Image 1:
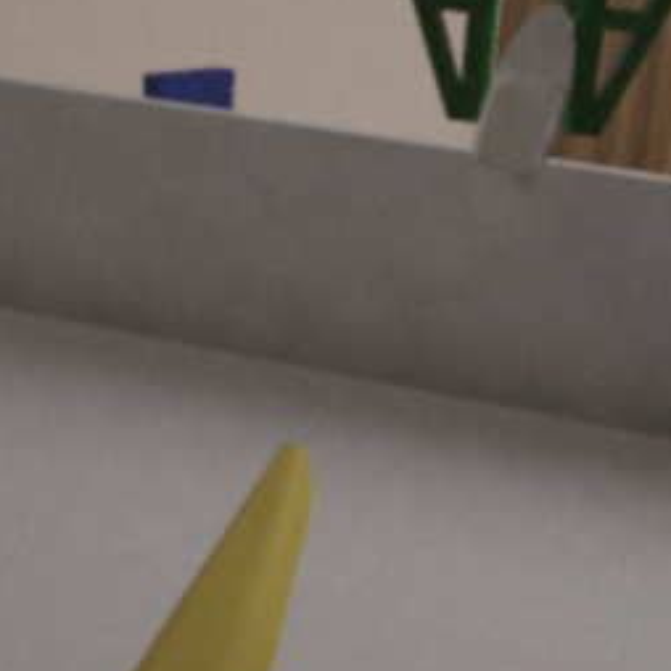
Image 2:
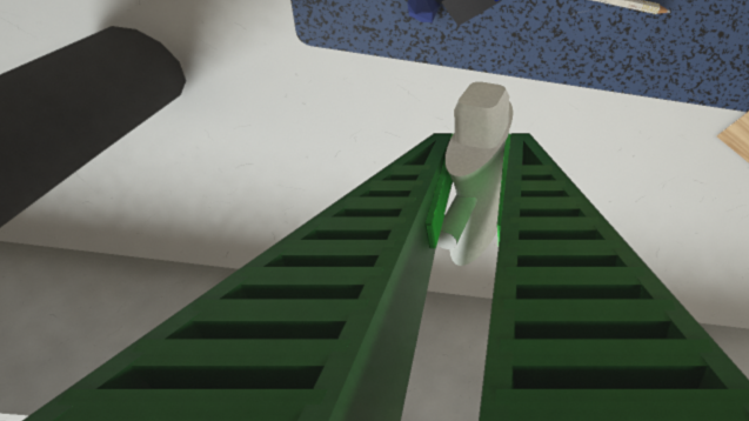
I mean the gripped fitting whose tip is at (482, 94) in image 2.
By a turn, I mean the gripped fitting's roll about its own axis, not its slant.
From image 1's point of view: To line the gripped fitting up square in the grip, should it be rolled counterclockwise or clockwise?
Counterclockwise
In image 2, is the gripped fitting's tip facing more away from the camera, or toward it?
Toward
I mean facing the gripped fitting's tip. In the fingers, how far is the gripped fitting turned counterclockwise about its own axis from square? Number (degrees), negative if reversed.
-11.5
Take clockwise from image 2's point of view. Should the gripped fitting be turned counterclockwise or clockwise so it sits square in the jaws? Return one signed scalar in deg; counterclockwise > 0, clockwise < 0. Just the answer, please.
11.5
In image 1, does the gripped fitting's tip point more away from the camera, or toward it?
Toward
